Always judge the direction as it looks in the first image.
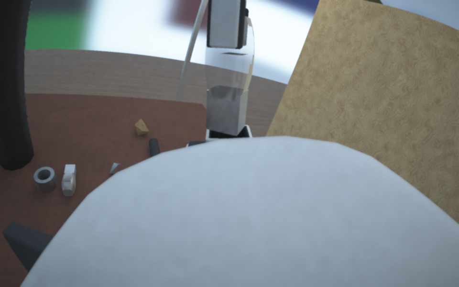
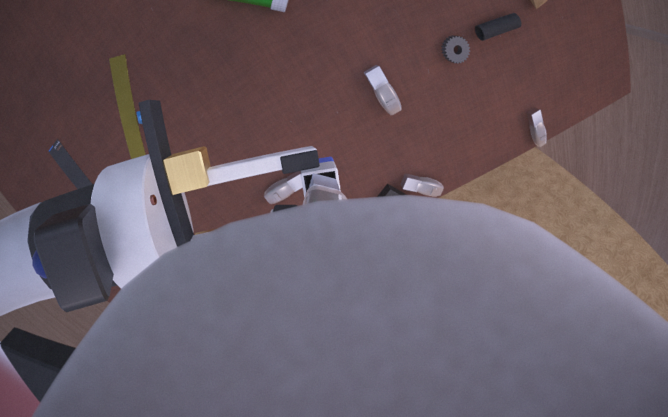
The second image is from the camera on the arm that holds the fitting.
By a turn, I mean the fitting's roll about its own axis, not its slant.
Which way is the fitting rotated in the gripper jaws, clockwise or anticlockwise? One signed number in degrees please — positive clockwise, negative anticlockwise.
+14
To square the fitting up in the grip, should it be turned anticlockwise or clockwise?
Anticlockwise
